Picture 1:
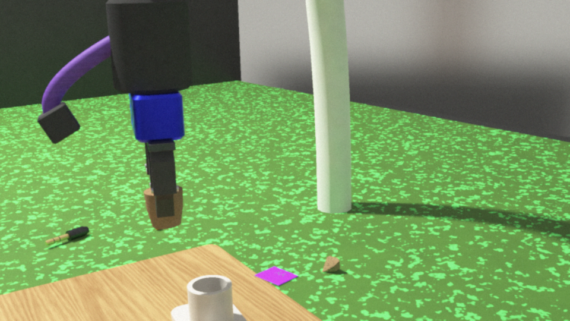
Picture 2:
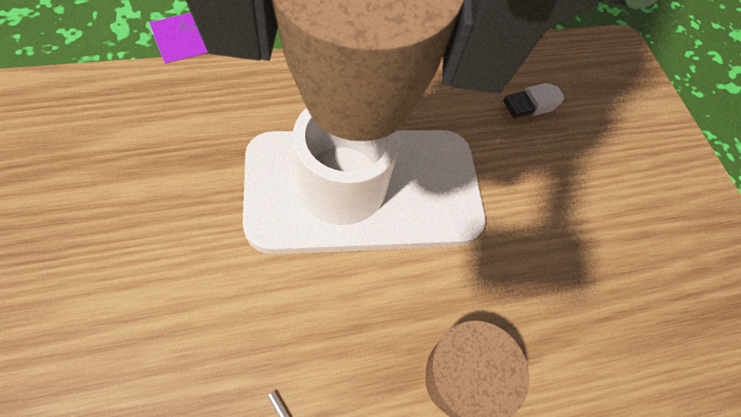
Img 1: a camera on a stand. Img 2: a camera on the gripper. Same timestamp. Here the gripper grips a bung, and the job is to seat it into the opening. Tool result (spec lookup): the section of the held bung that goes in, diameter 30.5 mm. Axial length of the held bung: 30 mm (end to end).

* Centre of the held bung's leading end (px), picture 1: [166, 224]
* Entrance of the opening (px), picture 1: [209, 284]
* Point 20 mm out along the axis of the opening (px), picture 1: [208, 263]
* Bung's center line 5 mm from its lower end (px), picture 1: [166, 218]
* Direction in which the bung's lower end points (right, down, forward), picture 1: [0.05, 0.97, 0.22]
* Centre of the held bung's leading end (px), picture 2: [359, 96]
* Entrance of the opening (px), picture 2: [346, 136]
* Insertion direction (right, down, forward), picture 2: [-0.11, 0.45, 0.88]
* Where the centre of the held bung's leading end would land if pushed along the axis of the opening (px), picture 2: [343, 217]
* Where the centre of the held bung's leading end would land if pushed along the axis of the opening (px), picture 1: [171, 290]
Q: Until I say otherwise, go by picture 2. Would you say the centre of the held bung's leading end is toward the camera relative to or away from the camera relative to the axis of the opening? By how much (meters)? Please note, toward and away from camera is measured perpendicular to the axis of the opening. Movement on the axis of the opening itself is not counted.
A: Toward, 0.034 m
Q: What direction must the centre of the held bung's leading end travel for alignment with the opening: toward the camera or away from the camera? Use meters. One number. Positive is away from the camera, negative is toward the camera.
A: 0.034
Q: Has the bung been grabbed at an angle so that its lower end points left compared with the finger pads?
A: No
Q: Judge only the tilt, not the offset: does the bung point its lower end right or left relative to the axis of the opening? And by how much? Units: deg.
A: Right, 2°
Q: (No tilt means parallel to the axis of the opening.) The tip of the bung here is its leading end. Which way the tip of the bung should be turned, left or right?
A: It should be turned to the left.
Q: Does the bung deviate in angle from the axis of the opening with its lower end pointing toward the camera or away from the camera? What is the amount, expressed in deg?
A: Away, 1°
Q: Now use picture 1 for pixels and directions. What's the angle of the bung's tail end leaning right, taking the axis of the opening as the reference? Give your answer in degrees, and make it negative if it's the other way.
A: -1
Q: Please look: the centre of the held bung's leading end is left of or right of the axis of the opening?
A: Left
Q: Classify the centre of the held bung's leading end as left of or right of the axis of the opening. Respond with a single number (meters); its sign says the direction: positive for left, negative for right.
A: 0.033
